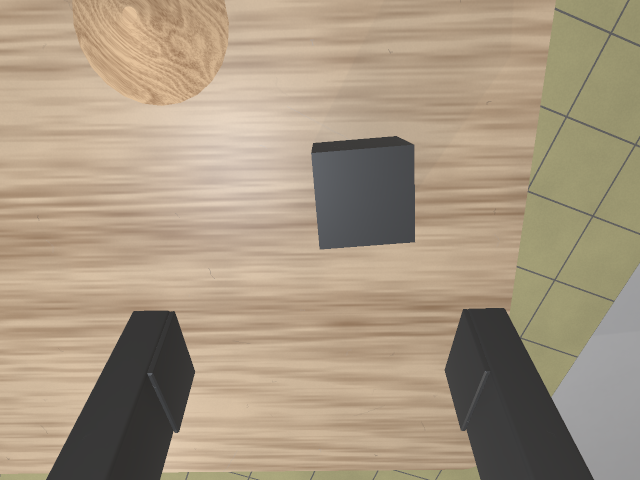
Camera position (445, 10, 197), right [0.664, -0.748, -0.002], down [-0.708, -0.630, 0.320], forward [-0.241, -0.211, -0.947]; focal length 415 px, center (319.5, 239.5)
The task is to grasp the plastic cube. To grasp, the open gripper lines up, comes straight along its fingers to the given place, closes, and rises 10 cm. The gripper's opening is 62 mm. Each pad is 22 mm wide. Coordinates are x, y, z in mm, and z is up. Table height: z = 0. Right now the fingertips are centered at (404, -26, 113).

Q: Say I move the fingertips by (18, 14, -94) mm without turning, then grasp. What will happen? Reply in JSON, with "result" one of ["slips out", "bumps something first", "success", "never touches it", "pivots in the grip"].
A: {"result": "bumps something first"}

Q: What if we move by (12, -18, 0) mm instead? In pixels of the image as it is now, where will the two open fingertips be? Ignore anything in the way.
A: (279, 354) and (544, 353)

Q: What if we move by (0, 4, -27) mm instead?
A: (204, 284) and (416, 282)
